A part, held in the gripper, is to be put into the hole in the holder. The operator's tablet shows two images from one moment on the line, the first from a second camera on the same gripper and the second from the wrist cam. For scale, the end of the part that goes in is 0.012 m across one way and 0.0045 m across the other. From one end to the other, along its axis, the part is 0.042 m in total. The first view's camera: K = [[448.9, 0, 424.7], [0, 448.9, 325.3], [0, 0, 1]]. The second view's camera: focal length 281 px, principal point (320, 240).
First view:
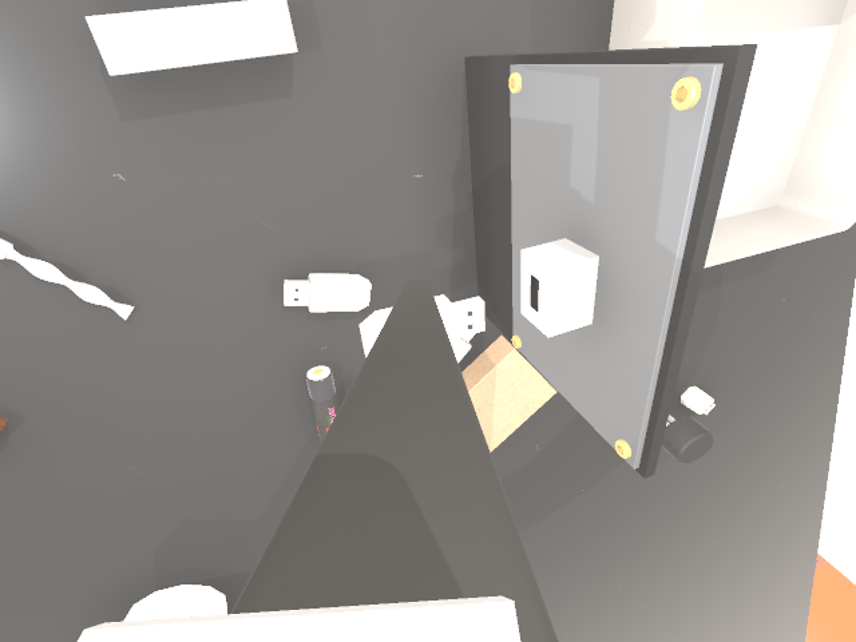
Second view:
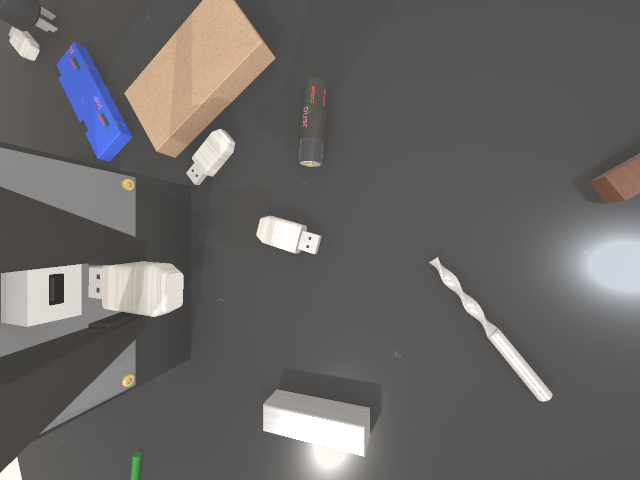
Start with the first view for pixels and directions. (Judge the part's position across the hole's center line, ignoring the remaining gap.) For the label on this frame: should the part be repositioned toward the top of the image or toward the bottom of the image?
Top
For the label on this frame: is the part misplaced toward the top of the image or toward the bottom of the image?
Bottom
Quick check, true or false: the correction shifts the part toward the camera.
True
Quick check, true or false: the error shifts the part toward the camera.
False
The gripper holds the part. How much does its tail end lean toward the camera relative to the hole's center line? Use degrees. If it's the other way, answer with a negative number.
1
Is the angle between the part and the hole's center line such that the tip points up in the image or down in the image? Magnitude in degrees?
down, 1°
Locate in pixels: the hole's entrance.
(534, 293)
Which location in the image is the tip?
(482, 313)
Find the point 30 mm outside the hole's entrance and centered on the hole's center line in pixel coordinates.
(455, 316)
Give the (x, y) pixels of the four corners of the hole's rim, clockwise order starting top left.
(530, 274), (539, 280), (538, 312), (530, 306)
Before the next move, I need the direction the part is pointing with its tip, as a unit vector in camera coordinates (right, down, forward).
[0.94, -0.24, 0.24]
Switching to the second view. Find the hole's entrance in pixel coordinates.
(56, 289)
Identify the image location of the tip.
(94, 281)
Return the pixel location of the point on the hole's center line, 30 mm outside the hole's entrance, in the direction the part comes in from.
(106, 293)
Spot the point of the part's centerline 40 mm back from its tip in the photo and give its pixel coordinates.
(170, 290)
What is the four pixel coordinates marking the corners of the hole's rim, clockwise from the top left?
(48, 274), (64, 273), (64, 303), (48, 305)
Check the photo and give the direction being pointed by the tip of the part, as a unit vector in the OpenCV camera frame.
[-0.94, -0.03, 0.33]
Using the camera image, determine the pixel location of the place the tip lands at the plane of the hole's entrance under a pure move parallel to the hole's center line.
(64, 279)
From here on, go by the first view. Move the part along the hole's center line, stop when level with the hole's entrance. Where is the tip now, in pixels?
(530, 299)
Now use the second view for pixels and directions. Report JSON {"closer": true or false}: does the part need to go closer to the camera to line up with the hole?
{"closer": true}
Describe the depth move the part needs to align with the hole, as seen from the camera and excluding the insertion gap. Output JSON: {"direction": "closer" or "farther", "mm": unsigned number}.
{"direction": "closer", "mm": 1.8}
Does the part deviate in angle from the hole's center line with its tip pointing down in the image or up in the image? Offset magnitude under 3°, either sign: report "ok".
ok
